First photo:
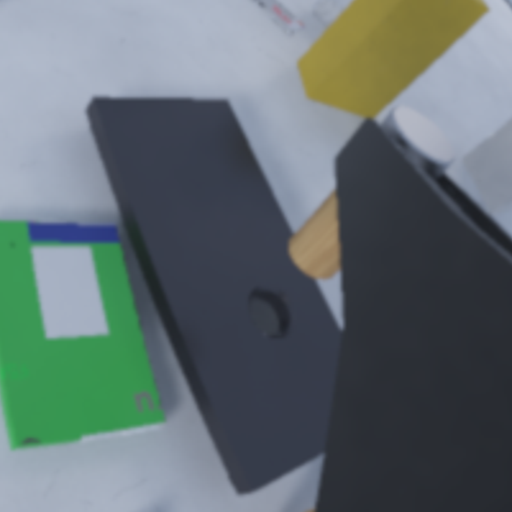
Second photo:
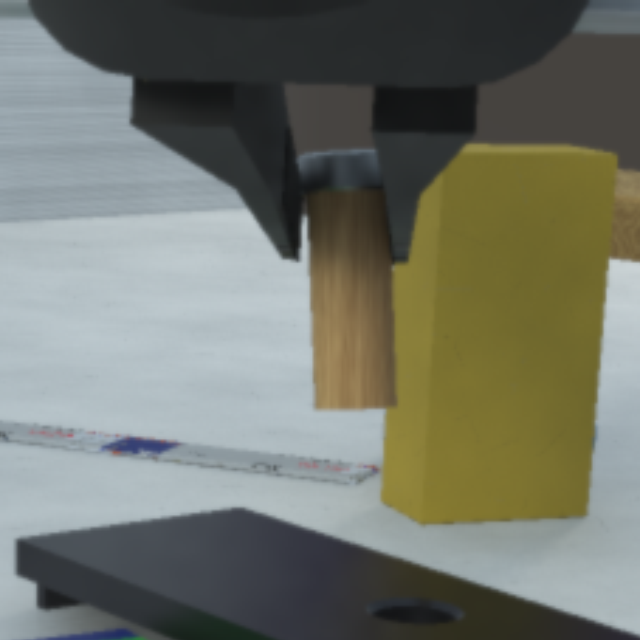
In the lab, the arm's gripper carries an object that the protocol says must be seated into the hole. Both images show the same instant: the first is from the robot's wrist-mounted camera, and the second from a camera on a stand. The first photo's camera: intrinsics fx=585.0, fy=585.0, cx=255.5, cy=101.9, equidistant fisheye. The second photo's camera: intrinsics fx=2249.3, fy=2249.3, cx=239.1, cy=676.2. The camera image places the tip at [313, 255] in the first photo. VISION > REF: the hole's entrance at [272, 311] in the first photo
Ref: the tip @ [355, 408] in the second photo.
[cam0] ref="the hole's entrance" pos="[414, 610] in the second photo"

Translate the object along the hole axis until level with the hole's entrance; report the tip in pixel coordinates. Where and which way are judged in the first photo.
[234, 311]
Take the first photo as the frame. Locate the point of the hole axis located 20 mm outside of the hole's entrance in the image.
[316, 282]
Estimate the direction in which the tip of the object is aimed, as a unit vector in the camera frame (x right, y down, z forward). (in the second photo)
[0.04, 0.99, 0.16]
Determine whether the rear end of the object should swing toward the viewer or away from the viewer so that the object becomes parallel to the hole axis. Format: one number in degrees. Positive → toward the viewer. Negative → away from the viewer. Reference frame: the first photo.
3
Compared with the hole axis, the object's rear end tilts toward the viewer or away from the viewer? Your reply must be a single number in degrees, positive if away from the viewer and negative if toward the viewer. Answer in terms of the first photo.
3
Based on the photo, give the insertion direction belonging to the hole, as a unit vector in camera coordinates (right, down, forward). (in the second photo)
[-0.04, 0.95, 0.30]
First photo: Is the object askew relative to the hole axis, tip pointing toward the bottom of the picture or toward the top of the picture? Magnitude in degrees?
9 degrees down
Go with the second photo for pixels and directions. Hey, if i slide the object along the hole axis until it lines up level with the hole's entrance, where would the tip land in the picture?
[344, 616]
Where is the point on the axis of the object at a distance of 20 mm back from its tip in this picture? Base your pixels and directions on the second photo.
[351, 281]
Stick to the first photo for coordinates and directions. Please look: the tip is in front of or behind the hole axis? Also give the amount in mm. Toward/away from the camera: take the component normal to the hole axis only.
12 mm in front
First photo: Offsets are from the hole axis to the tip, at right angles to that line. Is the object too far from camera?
No
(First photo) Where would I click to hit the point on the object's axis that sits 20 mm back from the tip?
[365, 199]
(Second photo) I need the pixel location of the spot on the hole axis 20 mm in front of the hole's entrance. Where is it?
[421, 493]
